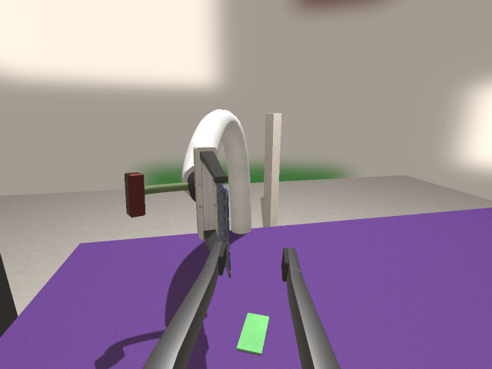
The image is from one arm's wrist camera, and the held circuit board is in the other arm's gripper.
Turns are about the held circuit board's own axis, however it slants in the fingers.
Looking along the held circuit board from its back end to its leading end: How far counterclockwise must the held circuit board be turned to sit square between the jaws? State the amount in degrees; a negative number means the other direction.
1
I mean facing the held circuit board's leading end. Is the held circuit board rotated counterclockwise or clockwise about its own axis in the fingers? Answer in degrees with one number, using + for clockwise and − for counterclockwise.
-1
